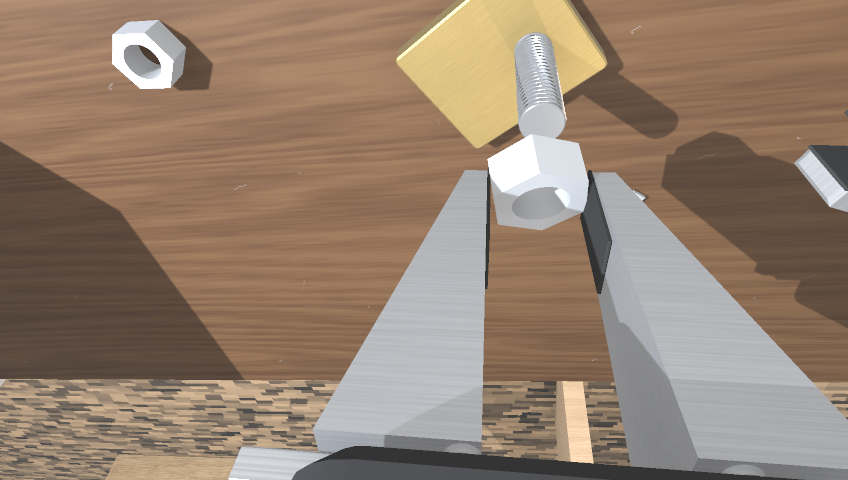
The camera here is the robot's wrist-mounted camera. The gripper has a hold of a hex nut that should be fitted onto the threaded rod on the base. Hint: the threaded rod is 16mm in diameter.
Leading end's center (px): (533, 166)
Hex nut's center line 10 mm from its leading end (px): (538, 193)
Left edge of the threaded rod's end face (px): (520, 127)
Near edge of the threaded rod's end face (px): (540, 105)
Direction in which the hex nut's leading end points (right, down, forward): [-0.05, -0.86, 0.51]
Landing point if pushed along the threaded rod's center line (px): (528, 117)

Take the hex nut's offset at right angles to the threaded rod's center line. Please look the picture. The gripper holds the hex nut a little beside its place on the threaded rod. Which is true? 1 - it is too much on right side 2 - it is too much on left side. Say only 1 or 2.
2

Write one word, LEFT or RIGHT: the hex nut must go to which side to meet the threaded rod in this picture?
RIGHT

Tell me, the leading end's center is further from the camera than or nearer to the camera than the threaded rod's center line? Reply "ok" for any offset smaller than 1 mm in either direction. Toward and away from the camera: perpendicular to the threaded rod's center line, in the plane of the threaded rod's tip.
Nearer

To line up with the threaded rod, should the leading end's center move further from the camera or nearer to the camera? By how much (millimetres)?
Further, 3.2 mm

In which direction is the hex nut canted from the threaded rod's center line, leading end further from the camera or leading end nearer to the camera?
Nearer

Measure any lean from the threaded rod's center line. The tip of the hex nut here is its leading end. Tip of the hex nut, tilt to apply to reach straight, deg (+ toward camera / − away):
-16°

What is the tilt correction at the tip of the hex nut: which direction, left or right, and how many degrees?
Right, 5°

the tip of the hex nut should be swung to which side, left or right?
right
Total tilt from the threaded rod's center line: 17°
